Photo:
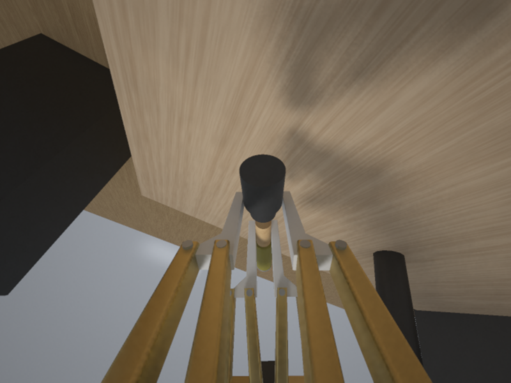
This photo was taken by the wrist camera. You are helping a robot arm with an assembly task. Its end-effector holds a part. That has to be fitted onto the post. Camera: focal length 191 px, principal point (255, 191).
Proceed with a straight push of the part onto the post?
Yes. It's lined up and straight, so guide it straight on.
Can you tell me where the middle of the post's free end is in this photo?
(263, 221)
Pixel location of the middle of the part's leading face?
(263, 211)
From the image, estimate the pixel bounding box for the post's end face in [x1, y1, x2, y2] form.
[255, 214, 271, 229]
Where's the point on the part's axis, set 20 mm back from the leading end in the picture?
(262, 194)
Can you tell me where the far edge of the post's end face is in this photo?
(263, 214)
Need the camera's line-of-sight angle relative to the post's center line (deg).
31°
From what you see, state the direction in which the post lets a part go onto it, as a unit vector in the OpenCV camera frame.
[0.04, 0.64, 0.77]
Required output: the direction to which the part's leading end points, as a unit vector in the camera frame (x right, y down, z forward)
[0.04, 0.64, 0.77]
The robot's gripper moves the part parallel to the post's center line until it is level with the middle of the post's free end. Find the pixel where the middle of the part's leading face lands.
(263, 221)
